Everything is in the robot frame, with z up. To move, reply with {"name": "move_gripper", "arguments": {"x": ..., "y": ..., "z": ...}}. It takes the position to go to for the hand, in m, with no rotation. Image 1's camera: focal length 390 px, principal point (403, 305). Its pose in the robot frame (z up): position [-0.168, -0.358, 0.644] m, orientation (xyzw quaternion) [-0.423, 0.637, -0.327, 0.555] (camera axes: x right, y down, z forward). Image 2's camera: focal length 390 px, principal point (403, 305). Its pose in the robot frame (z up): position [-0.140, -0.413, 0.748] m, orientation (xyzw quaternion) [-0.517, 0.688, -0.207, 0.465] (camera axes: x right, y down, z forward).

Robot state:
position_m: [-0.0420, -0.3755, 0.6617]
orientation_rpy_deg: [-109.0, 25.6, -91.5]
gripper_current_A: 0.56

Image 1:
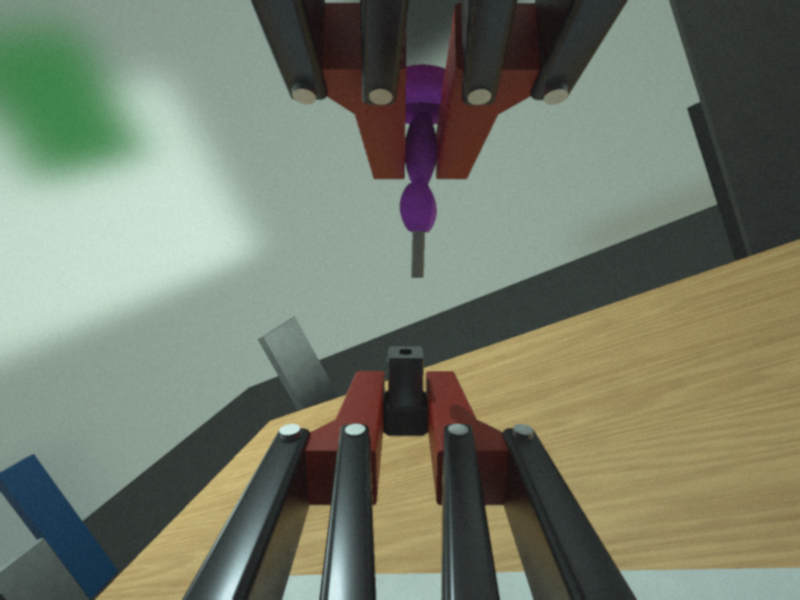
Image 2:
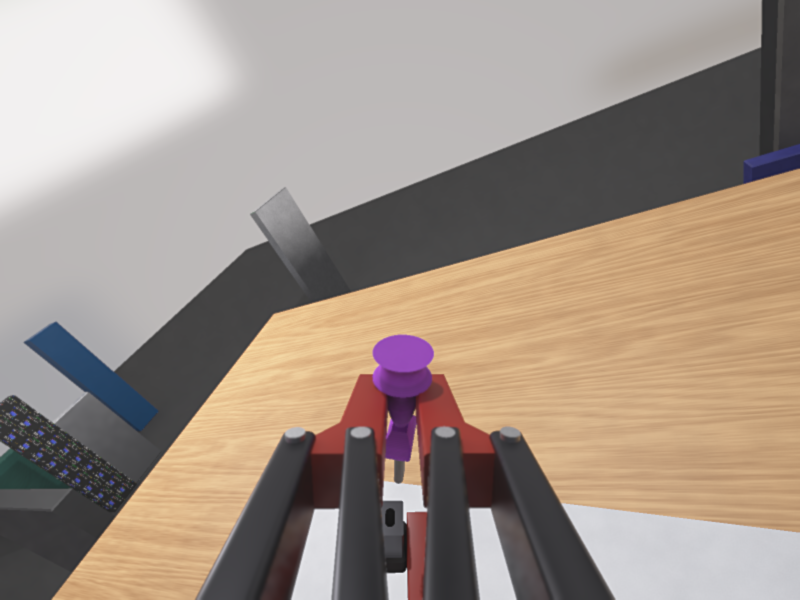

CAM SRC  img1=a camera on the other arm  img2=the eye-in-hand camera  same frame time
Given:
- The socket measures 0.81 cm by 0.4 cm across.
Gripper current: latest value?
0.56 A

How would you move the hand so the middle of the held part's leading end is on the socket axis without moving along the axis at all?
{"name": "move_gripper", "arguments": {"x": -0.0434, "y": -0.3722, "z": 0.6634}}

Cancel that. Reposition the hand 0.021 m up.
{"name": "move_gripper", "arguments": {"x": -0.0420, "y": -0.3755, "z": 0.6827}}
